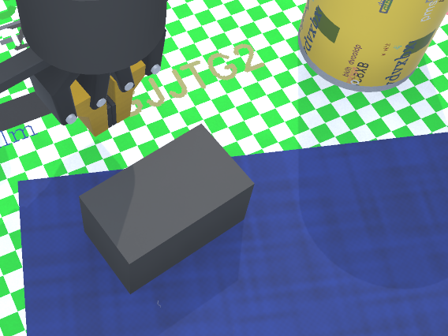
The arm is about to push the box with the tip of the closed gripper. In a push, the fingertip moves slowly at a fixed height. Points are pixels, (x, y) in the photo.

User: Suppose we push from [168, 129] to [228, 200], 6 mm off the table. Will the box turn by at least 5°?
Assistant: Yes
